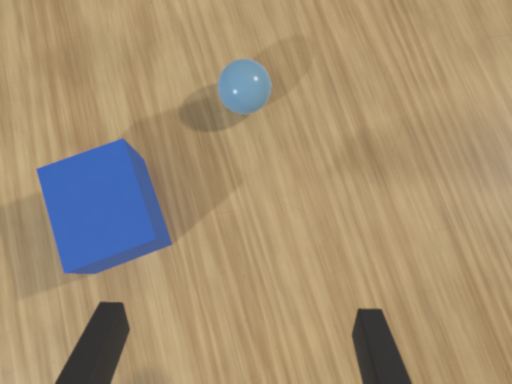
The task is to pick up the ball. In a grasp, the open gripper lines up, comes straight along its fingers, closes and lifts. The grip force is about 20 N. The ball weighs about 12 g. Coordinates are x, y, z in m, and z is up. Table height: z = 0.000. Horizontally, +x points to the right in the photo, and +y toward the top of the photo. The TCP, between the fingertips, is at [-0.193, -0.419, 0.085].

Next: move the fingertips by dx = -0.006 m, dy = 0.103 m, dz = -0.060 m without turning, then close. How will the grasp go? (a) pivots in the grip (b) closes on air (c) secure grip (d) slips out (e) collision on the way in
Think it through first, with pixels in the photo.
Open fingertips: [164, 122] and [307, 125]
Their height above the table: 0.025 m
Way in: clear.
Between the pads: nothing. They close 0.011 m short of it.
Answer: b
